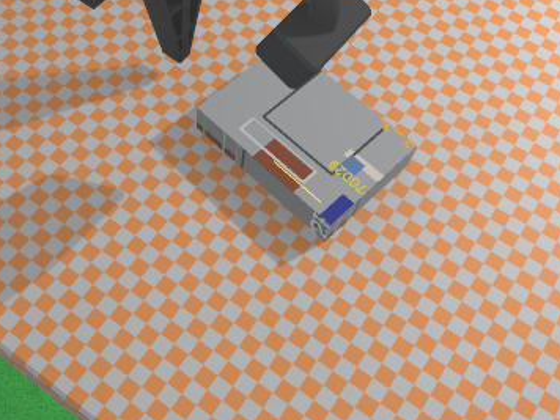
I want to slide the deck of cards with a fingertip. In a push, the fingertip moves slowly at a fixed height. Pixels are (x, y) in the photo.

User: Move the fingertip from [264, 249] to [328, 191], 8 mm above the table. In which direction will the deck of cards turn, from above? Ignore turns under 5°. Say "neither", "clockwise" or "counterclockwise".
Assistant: counterclockwise
